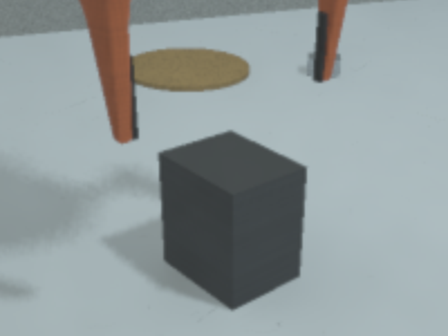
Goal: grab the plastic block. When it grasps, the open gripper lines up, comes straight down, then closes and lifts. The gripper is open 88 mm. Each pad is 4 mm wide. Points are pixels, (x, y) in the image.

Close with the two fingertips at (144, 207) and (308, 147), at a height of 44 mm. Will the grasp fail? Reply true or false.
false
